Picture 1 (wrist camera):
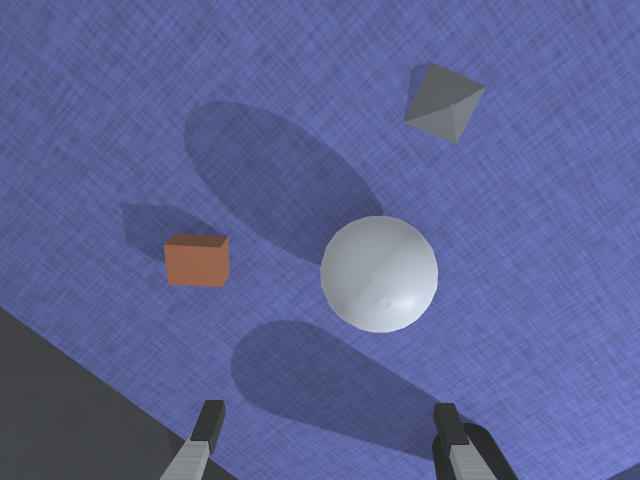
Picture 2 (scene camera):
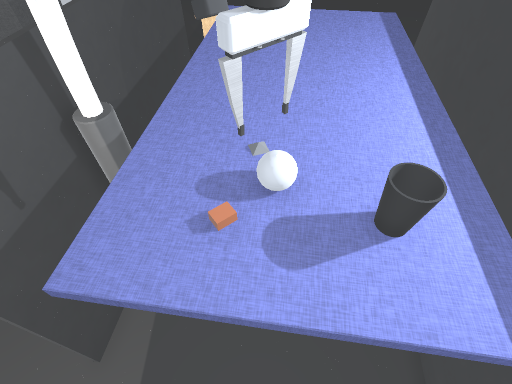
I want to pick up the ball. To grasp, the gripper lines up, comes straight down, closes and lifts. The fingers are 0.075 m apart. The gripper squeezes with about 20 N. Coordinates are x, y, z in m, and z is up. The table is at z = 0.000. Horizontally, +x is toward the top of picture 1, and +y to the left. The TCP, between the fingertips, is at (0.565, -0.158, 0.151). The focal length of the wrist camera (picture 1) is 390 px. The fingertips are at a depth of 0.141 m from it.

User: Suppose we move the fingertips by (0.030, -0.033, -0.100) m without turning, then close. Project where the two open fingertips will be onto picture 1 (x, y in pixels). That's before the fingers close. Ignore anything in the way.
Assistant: (321, 233) and (453, 233)

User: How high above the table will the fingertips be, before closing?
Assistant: 0.050 m

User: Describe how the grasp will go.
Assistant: It slips out as the fingers close.

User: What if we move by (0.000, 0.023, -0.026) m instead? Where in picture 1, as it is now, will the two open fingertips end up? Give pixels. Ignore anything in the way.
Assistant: (186, 358) and (362, 360)

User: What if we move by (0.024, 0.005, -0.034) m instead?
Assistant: (229, 302) and (408, 303)

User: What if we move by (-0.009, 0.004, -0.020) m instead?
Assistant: (230, 387) and (409, 389)
